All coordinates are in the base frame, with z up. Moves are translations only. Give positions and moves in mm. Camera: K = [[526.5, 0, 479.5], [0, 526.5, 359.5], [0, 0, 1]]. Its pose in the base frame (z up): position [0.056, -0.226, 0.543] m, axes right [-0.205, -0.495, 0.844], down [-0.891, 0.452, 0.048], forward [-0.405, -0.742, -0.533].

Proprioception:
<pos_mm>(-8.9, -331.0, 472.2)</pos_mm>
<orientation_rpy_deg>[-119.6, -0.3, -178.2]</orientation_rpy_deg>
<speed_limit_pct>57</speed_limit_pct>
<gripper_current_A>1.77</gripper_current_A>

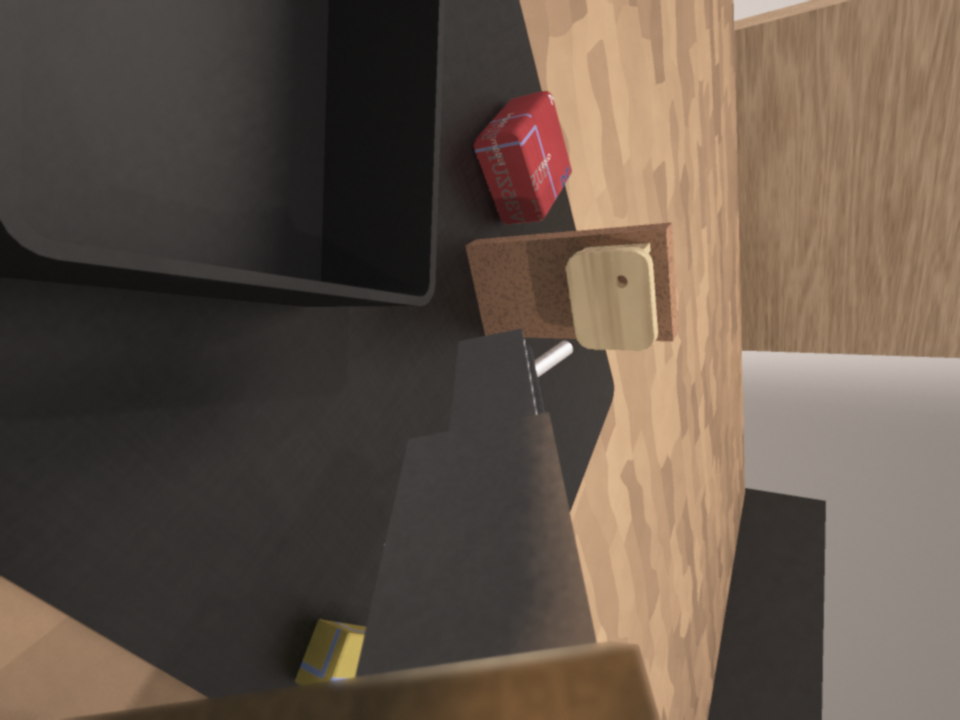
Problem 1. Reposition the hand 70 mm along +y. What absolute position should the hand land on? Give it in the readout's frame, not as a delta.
(-8.9, -261.0, 472.2)
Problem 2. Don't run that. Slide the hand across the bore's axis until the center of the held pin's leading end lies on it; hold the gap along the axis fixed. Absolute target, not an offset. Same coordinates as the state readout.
(-8.9, -331.0, 471.5)
